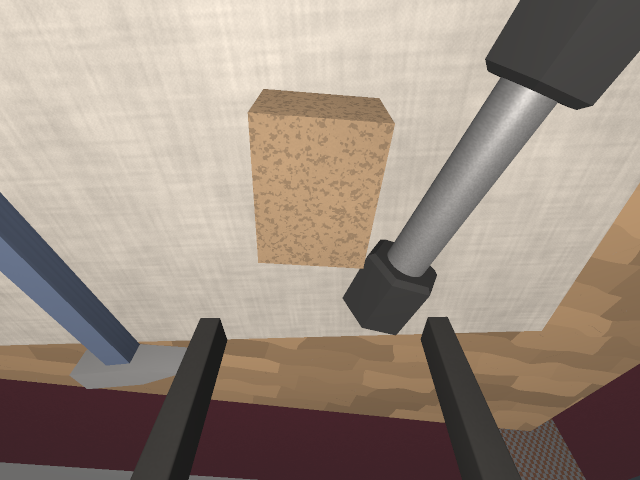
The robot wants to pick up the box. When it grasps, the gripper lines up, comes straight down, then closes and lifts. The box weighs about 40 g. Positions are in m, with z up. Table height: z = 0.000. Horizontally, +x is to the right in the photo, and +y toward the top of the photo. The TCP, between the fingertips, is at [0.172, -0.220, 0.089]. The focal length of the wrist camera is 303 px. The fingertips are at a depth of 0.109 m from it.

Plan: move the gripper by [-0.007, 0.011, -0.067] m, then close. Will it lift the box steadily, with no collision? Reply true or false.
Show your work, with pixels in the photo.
Open fingertips: [239, 205] and [380, 204]
Their height above the table: 0.022 m
Way in: clear.
The fingers overlap it by 0.017 m from their tips.
Width at the pads: 0.056 m
Once gripped, the pads press on it about 5° from head-on.
Weight: about 40 g
Center of mass: [316, 184], 0.011 m horizontally from the middle of where it's gripped
The pads can hold that.
Answer: true
